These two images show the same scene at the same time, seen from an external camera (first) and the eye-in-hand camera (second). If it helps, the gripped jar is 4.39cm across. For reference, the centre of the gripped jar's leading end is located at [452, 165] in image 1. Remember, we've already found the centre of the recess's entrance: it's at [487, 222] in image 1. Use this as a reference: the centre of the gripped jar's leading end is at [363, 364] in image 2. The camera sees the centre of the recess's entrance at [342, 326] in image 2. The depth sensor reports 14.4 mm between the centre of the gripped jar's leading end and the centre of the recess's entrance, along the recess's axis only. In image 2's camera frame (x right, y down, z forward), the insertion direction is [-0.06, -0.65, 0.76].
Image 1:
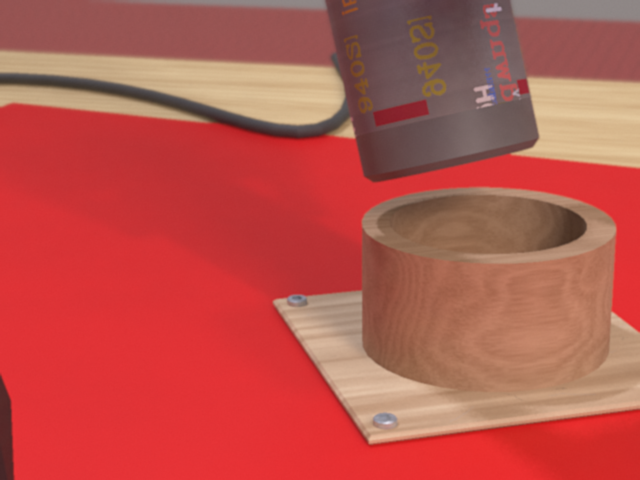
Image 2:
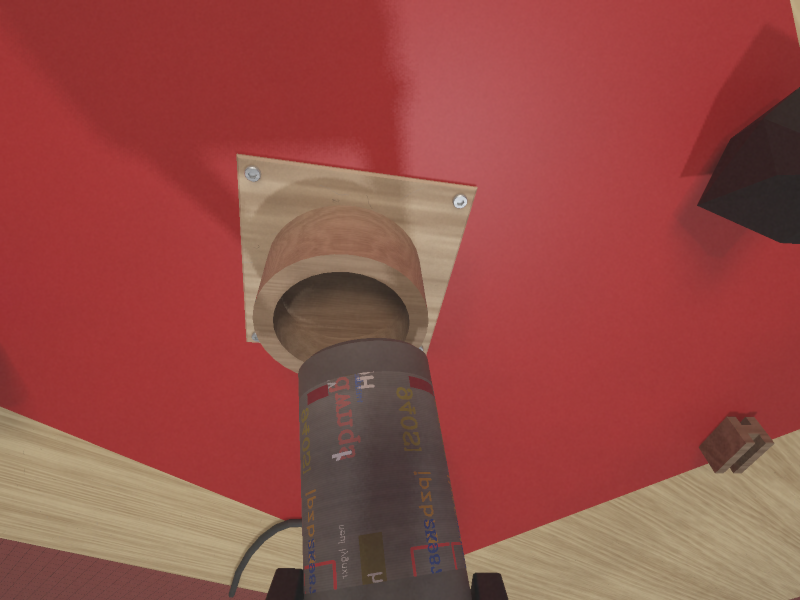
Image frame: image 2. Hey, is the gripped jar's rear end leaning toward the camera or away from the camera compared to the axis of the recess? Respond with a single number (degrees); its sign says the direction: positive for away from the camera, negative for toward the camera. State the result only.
18

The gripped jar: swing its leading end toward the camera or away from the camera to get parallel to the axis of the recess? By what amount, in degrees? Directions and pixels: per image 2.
18° away
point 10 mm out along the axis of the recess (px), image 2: [341, 346]
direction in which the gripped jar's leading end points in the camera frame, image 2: [-0.14, -0.85, 0.51]

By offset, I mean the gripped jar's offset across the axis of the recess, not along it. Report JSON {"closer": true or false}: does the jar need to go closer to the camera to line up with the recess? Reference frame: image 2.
{"closer": true}

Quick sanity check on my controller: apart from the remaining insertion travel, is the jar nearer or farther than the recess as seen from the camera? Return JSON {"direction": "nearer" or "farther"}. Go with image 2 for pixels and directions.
{"direction": "farther"}
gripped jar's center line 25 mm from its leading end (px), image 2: [371, 437]

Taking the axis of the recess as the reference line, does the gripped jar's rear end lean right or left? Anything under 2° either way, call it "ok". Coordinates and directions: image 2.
right

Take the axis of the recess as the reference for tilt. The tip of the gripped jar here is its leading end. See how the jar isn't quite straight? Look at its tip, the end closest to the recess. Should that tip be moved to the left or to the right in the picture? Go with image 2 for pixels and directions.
Right
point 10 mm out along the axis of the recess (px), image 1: [488, 183]
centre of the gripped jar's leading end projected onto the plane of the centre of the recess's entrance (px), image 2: [363, 335]
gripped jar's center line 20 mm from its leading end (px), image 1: [435, 84]
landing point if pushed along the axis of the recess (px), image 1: [451, 221]

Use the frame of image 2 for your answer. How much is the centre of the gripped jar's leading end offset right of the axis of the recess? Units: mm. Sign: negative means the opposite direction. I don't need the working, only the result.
7.8

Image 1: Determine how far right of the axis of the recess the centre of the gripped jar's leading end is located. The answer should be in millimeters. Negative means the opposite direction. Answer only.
-8.9

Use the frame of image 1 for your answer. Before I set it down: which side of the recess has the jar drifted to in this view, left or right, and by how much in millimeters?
Left, 8.9 millimeters
